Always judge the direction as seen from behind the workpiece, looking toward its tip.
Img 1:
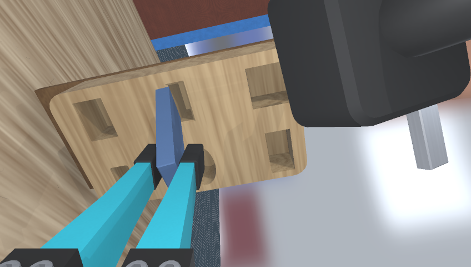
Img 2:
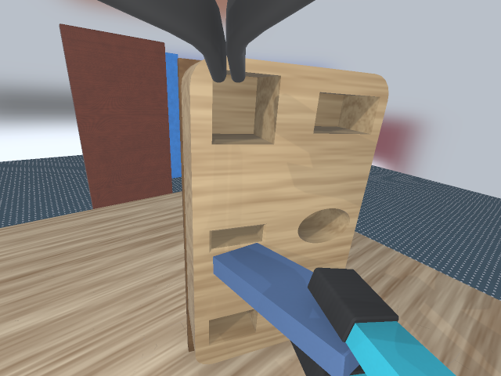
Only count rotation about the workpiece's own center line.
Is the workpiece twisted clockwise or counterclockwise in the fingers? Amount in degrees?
7° counterclockwise
